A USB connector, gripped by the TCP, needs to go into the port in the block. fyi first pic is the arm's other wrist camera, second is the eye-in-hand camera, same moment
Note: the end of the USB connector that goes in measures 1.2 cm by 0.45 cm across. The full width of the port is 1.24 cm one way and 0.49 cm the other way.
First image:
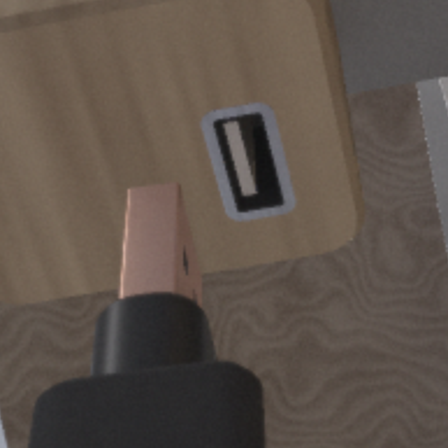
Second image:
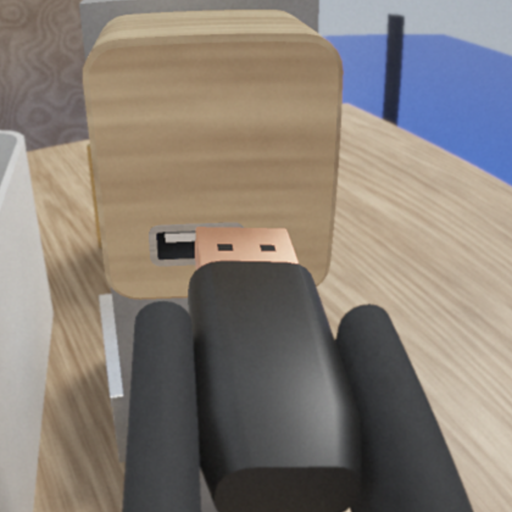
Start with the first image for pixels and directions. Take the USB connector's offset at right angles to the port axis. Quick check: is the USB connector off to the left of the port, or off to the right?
It's off to the left.
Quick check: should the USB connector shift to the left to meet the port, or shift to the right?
It should shift to the right.
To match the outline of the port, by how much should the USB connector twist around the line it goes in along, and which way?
Anticlockwise, 3°.
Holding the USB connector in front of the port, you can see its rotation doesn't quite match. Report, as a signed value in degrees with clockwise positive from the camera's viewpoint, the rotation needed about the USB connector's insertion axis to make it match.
-3 degrees
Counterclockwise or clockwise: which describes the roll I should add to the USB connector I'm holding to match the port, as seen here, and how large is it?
Counterclockwise, 3°.
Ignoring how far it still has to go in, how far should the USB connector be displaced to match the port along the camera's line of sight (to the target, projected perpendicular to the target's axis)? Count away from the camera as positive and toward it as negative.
+3.8 mm
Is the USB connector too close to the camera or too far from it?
Too close
